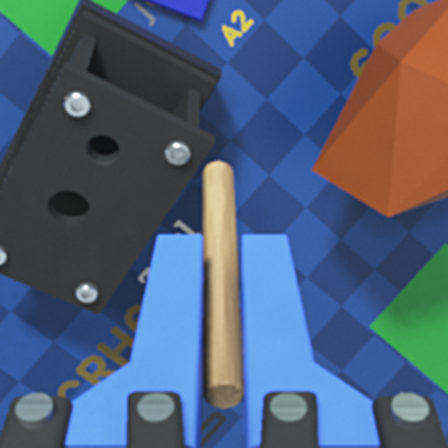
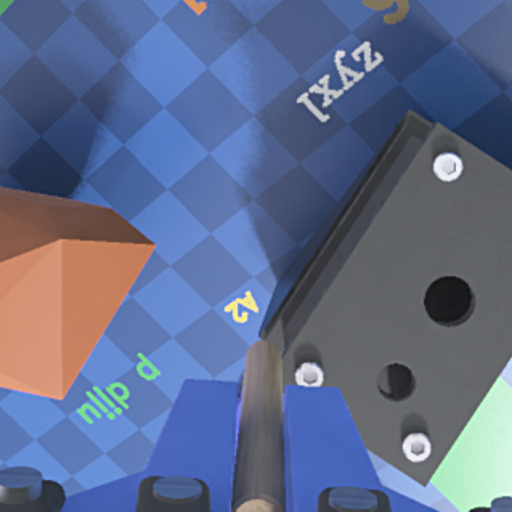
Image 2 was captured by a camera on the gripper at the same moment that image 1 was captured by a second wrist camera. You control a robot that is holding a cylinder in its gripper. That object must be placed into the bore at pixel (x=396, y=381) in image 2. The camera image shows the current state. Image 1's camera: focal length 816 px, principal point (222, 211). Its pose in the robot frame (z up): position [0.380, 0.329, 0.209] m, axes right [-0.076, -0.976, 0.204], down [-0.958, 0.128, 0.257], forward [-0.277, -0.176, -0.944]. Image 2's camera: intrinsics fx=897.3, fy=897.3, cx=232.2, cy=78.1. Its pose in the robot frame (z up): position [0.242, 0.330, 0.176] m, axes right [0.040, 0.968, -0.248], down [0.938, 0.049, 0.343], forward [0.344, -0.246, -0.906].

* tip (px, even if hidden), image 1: (218, 173)
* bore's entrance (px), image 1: (102, 149)
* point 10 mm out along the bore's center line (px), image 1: (96, 176)
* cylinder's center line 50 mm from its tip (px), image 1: (222, 352)
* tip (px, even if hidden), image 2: (263, 357)
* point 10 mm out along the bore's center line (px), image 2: (405, 402)
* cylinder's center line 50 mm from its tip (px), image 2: (258, 487)
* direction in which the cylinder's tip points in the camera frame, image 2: [0.05, 0.00, 1.00]
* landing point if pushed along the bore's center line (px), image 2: (263, 352)
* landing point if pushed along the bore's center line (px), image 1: (218, 165)
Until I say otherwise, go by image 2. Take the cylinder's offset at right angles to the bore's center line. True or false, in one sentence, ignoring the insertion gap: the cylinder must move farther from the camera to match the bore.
True, it must move farther from the camera.
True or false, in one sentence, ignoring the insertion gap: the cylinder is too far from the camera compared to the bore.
False, it is not too far from the camera.
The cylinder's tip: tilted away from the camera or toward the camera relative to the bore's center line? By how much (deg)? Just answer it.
away, 1°
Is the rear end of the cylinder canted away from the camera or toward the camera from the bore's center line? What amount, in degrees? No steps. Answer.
toward, 1°
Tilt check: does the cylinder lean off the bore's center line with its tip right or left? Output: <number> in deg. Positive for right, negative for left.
1
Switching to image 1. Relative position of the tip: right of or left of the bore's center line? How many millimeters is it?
right, 24 mm
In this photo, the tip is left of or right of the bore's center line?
right
